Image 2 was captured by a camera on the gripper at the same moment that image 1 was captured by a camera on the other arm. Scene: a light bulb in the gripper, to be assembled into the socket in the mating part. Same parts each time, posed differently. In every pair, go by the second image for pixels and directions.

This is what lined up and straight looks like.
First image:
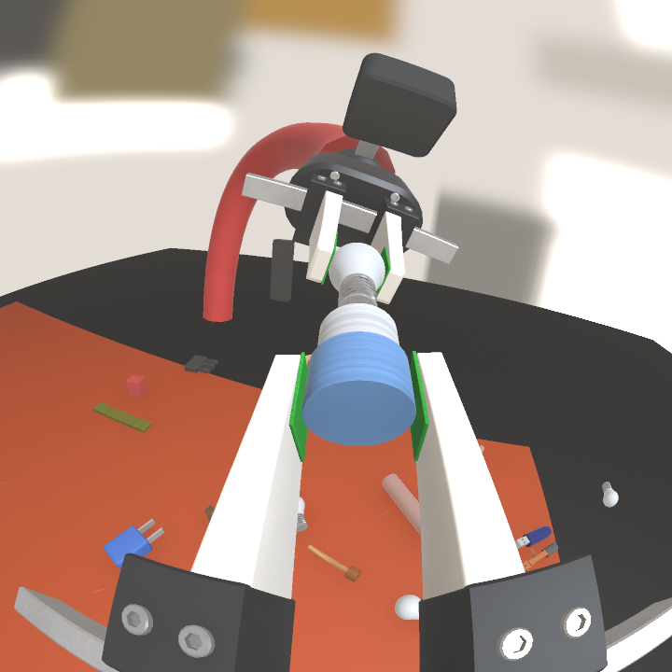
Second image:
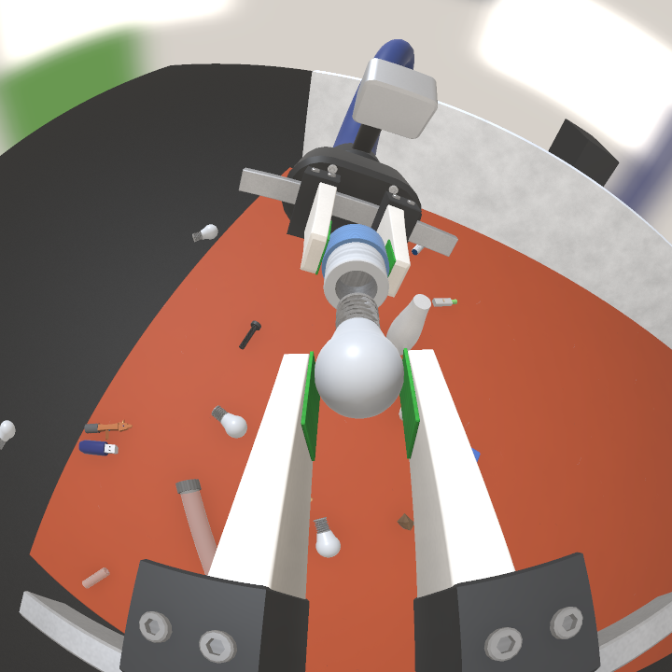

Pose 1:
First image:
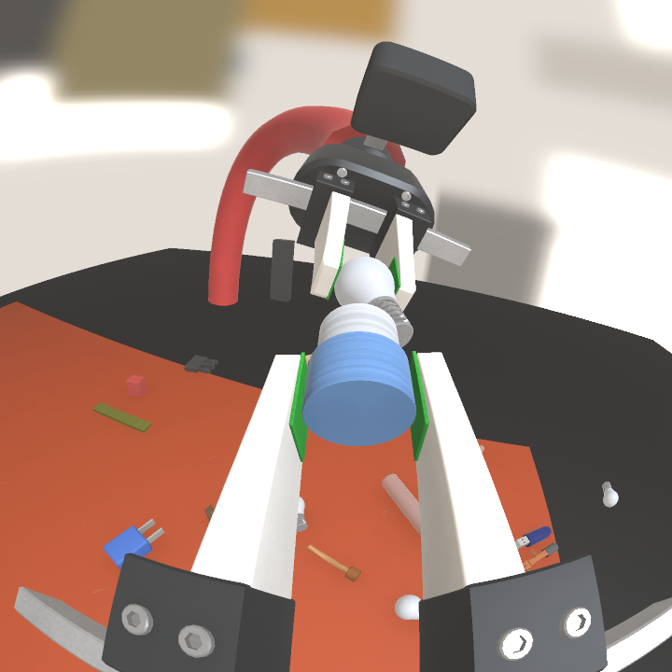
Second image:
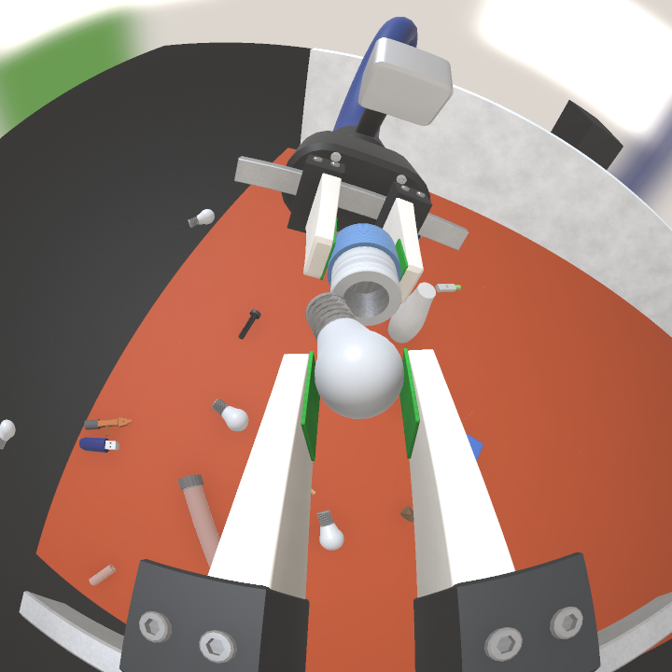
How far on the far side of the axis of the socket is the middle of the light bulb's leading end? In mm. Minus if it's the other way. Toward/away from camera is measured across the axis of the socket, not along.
0.7
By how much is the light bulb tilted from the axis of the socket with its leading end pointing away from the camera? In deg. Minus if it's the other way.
1
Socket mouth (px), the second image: (366, 300)
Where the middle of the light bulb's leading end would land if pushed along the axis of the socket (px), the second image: (325, 302)
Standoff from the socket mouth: 3.1 mm

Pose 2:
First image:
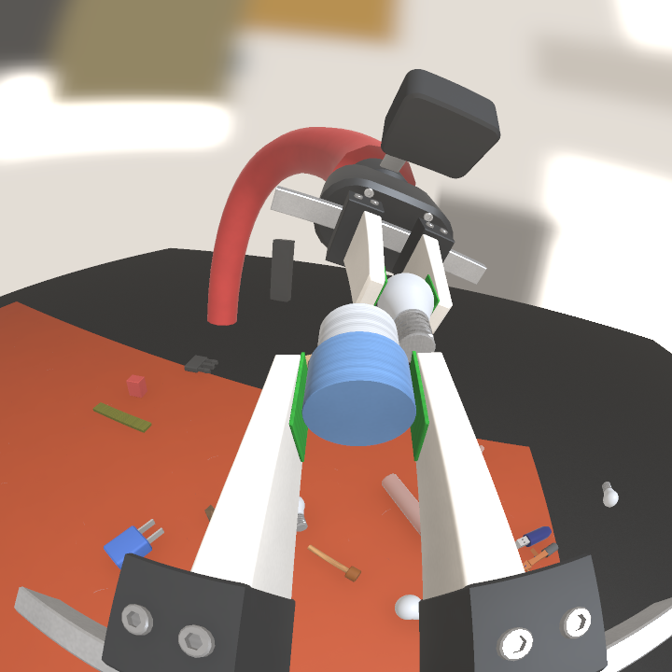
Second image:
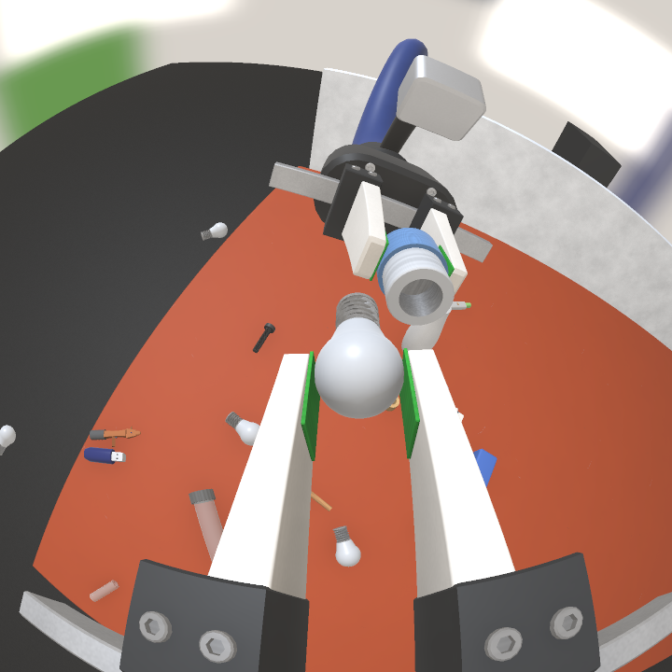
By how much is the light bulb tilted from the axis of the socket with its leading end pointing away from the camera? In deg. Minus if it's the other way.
0
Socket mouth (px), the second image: (421, 298)
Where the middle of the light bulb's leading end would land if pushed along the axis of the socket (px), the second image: (356, 303)
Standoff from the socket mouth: 2.7 mm

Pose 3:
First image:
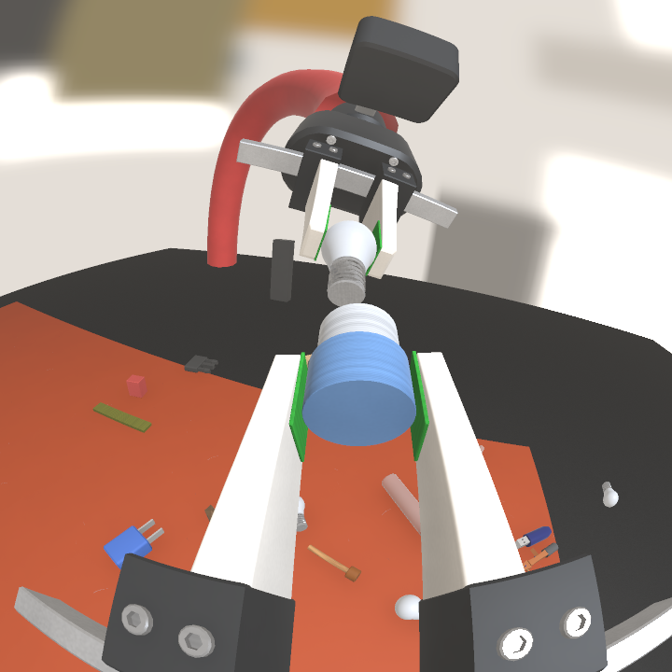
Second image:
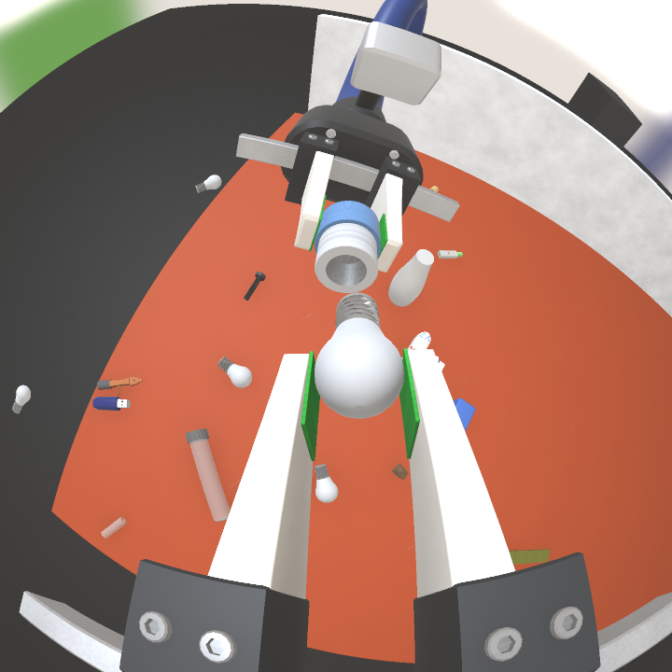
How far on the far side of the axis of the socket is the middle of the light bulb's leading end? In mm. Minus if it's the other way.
-0.4
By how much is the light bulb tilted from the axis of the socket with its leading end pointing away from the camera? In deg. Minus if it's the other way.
11
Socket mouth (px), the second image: (346, 271)
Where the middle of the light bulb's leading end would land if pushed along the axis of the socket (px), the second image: (358, 270)
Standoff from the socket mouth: 17.0 mm

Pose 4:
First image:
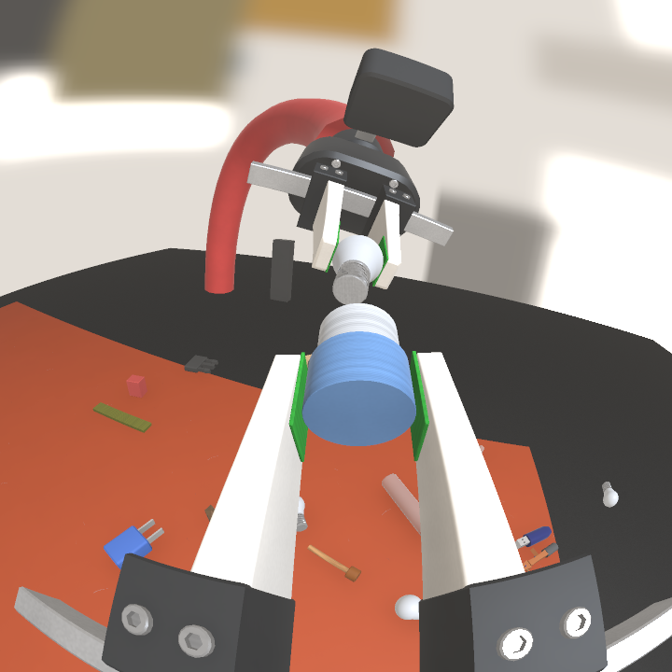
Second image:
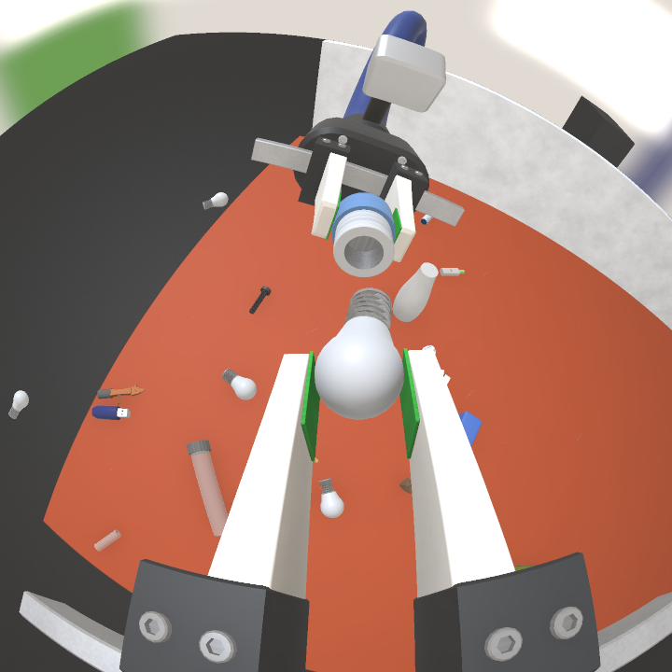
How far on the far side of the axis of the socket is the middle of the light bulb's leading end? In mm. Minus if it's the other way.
2.1
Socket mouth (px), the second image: (363, 253)
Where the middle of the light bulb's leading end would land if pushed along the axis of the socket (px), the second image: (369, 258)
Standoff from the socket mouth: 23.7 mm
